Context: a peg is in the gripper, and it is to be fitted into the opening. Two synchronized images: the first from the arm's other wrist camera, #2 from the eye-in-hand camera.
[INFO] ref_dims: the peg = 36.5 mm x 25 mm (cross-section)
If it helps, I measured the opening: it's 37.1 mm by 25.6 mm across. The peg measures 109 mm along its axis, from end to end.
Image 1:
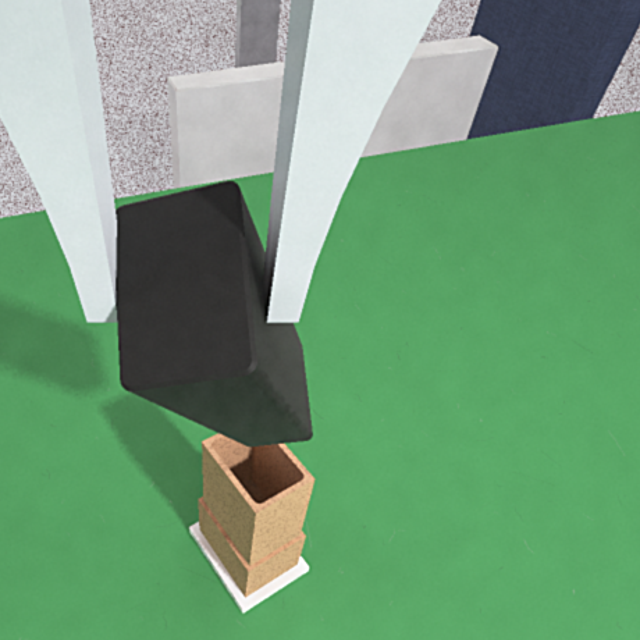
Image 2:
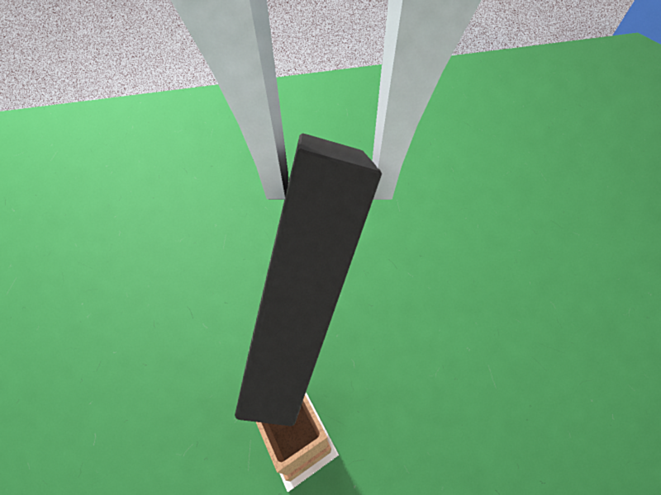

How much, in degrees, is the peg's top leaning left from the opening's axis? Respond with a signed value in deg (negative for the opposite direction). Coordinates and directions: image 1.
10
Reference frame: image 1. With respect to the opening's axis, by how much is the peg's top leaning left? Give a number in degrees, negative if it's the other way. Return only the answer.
10
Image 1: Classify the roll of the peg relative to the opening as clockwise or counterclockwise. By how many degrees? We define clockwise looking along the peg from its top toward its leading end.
Clockwise, 32°
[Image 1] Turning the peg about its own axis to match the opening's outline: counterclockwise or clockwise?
Counterclockwise
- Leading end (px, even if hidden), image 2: (269, 387)
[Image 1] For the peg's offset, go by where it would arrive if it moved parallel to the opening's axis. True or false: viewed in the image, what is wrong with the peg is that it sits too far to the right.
True
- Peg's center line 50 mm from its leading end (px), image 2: (294, 297)
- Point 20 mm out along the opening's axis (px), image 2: (281, 410)
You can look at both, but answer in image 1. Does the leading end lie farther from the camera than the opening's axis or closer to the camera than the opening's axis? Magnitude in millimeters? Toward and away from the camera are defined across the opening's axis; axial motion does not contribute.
Closer, 3.7 mm
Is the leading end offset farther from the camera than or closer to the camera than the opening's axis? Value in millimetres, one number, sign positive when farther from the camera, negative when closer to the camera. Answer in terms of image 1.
-3.7
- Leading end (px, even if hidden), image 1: (273, 394)
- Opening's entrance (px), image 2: (285, 416)
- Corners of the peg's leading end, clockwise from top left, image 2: (249, 355), (295, 362), (293, 426), (235, 419)
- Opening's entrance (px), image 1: (256, 459)
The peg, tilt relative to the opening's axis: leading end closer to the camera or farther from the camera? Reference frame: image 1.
Farther
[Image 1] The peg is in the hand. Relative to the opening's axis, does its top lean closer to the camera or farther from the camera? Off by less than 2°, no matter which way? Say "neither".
Closer
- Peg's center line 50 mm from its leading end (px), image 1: (245, 361)
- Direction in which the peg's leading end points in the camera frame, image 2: [-0.28, 0.88, 0.39]
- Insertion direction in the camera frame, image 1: [0.02, 0.64, 0.77]
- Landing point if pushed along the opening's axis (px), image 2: (281, 408)
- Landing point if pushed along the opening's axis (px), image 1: (263, 468)
